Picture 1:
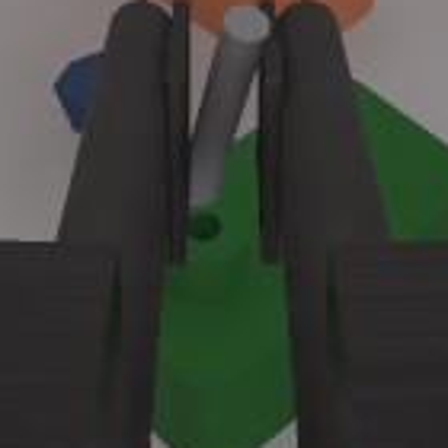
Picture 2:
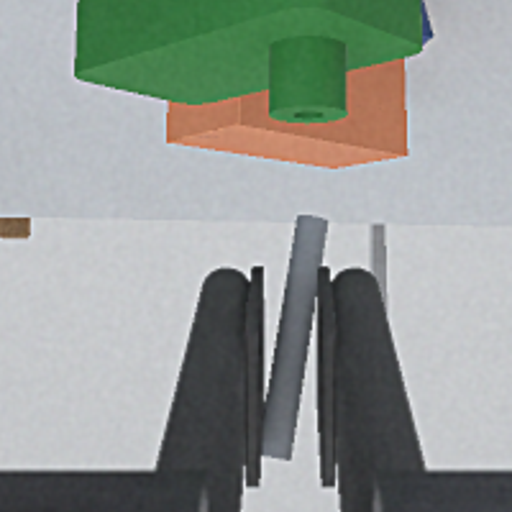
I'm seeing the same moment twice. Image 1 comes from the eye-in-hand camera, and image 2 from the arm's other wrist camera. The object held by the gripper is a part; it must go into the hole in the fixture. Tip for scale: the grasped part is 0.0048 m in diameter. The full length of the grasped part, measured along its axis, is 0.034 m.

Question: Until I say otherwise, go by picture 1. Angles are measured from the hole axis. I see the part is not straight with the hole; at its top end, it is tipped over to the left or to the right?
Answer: It is tipped to the right.
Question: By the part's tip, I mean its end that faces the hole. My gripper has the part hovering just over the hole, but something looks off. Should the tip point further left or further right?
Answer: Further right.
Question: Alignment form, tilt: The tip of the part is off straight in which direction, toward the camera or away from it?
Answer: The tip is off straight by 7.3° away from the camera.
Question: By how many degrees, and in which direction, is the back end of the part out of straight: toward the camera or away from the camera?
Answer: 7.3°, toward the camera
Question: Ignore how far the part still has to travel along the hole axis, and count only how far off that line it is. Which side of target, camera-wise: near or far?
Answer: Near.
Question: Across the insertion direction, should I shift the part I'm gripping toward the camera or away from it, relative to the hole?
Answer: I should shift it away from the camera.
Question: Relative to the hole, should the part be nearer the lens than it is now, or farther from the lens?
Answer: Farther
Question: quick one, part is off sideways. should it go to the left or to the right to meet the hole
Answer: to the right
